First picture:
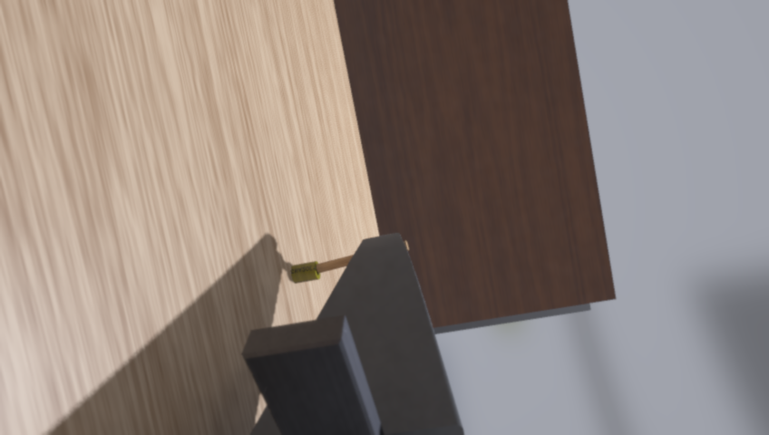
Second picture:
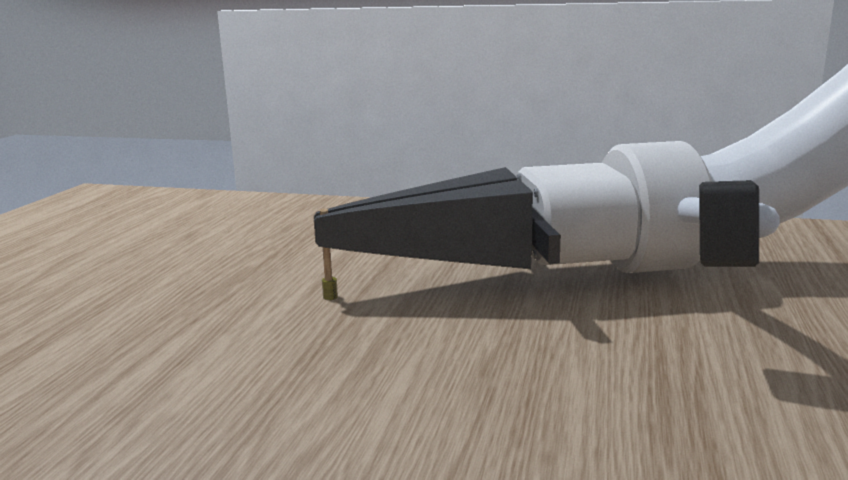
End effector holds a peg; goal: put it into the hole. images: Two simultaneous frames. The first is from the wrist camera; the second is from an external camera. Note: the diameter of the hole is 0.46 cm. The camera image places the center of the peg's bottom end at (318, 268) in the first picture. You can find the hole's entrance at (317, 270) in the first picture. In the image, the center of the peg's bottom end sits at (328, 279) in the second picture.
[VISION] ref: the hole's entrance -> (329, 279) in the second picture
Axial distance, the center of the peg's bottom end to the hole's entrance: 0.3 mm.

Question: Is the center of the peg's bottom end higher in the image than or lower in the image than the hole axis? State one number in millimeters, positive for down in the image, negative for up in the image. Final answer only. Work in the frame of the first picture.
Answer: -0.7

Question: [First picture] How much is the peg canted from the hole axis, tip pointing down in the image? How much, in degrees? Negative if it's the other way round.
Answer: 4

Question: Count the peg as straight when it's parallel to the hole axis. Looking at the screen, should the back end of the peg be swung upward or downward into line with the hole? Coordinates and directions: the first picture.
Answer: downward

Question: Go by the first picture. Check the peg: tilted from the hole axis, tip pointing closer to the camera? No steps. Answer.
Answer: No

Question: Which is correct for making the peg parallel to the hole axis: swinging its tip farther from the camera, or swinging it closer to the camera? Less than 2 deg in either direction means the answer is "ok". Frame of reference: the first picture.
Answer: Closer
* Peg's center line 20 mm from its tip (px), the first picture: (359, 257)
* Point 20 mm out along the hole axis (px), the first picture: (360, 262)
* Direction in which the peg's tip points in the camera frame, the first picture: [-0.96, 0.26, 0.14]
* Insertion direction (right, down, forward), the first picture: [-0.98, 0.18, 0.10]
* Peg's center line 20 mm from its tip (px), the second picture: (326, 247)
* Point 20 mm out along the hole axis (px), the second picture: (327, 246)
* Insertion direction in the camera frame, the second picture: [0.03, 0.95, 0.32]
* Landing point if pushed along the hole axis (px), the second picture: (328, 279)
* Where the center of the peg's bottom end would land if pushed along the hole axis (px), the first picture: (317, 268)

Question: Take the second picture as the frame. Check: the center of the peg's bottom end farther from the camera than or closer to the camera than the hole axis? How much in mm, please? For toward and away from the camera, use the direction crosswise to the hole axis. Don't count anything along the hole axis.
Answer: 0.5 mm closer

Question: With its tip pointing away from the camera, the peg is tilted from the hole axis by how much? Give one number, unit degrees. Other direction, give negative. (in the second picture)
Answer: 5

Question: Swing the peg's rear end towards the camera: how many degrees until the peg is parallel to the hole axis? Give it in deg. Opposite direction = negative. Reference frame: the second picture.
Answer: -5
